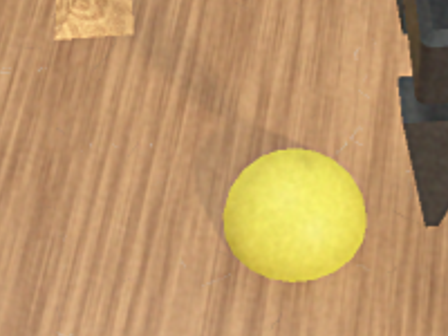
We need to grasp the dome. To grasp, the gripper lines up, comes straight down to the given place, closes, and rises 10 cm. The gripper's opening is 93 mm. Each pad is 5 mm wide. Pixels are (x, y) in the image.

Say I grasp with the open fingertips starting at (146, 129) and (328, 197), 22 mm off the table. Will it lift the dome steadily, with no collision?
No.
